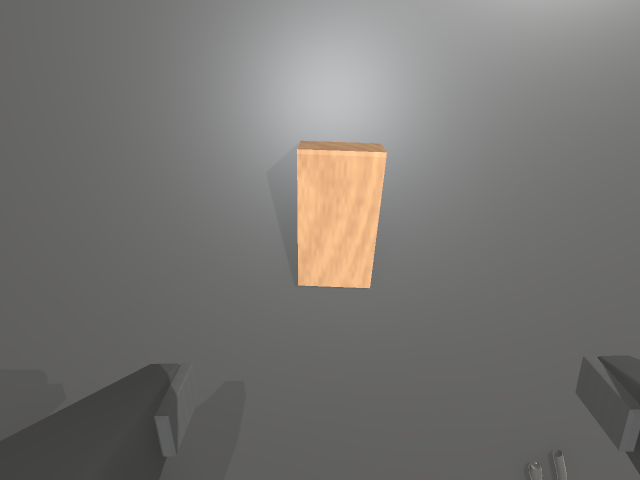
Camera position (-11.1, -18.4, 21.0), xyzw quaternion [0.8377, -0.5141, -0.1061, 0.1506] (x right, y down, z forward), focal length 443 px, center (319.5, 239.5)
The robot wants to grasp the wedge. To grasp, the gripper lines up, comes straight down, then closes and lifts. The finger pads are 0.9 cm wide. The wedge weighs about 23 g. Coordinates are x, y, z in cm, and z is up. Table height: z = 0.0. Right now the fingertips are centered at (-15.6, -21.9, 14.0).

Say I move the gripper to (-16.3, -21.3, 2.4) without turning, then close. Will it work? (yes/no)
no
